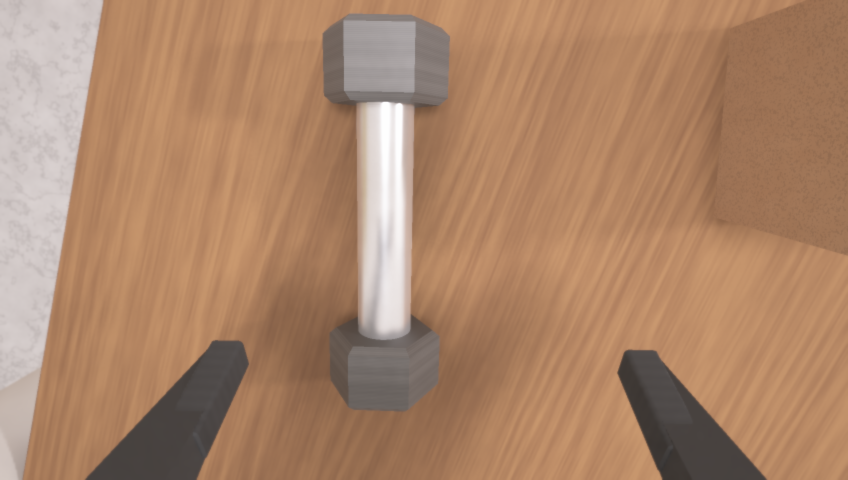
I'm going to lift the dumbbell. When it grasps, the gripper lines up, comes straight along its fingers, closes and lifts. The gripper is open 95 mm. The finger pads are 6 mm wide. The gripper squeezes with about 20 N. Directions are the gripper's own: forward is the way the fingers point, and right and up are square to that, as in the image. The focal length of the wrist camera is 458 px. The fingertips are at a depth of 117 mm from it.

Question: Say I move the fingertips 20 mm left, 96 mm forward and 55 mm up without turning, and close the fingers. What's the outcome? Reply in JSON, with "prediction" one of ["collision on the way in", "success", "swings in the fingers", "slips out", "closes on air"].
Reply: {"prediction": "slips out"}
